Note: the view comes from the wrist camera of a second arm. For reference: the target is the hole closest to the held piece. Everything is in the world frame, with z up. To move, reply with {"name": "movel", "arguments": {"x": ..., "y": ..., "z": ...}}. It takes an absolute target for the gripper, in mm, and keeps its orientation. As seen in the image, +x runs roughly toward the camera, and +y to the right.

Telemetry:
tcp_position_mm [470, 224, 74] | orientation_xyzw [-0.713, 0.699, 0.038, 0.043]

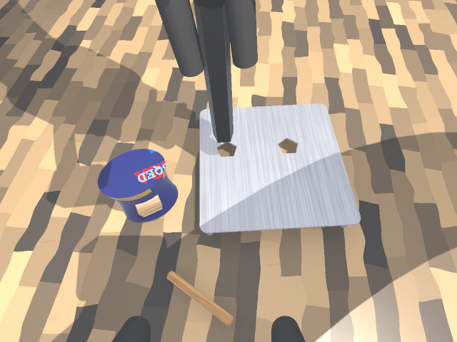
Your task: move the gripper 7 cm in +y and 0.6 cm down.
{"name": "movel", "arguments": {"x": 470, "y": 294, "z": 68}}
